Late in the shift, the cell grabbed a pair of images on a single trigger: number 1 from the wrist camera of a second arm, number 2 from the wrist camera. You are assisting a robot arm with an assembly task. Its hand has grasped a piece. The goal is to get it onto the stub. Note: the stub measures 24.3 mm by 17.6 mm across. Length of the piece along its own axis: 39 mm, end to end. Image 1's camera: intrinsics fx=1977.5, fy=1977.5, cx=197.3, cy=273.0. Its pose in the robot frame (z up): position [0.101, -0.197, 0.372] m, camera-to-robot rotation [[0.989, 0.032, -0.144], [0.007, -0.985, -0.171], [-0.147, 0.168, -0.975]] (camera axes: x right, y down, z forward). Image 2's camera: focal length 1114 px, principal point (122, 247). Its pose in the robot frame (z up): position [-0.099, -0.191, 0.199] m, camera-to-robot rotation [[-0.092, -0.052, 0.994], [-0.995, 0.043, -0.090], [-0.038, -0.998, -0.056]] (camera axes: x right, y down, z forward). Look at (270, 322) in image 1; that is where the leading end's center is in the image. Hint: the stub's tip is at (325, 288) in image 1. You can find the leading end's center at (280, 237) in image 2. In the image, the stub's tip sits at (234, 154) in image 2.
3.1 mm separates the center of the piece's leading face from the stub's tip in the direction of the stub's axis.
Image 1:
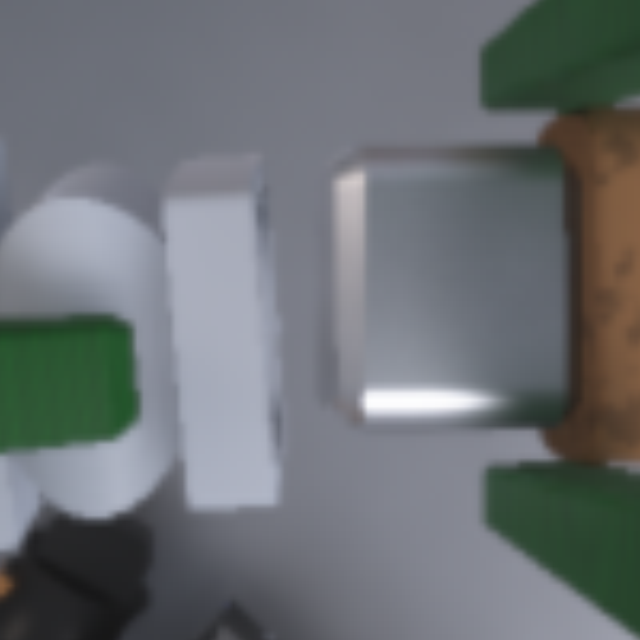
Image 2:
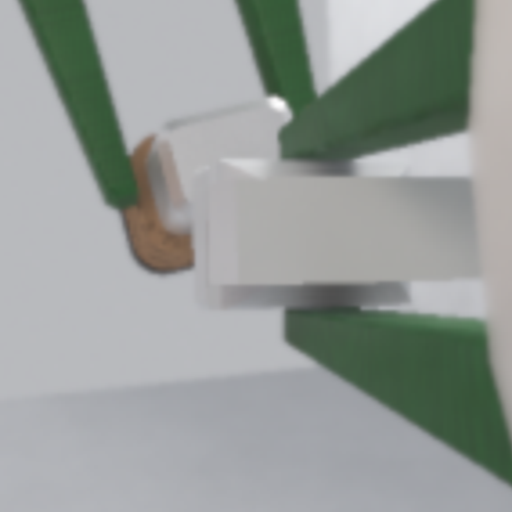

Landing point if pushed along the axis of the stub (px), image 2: (276, 240)
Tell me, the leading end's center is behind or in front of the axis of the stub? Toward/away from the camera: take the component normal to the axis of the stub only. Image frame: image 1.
Behind
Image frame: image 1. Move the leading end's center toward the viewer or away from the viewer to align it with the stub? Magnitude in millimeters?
15.9 mm toward
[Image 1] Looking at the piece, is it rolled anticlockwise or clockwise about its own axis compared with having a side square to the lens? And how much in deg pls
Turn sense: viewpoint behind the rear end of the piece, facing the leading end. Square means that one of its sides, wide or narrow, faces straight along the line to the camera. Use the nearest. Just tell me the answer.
12 deg clockwise
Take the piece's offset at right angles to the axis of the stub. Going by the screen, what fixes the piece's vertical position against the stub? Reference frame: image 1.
Bring it higher
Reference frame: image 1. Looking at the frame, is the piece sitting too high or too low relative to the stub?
Too low
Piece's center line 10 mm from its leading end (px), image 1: (165, 329)
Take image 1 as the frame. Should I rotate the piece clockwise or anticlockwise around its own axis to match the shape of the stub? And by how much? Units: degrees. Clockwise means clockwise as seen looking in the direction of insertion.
13 deg anticlockwise
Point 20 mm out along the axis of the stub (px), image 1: (94, 289)
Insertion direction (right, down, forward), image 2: [-0.08, 0.17, 0.98]
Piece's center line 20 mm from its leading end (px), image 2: (323, 233)
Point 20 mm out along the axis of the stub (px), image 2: (258, 121)
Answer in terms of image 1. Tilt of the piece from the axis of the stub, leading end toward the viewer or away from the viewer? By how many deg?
10 deg toward
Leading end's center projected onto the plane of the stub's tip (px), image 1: (303, 322)
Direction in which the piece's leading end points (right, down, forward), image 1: [0.99, -0.06, -0.09]
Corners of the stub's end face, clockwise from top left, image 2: (166, 130), (280, 103), (301, 178), (187, 206)
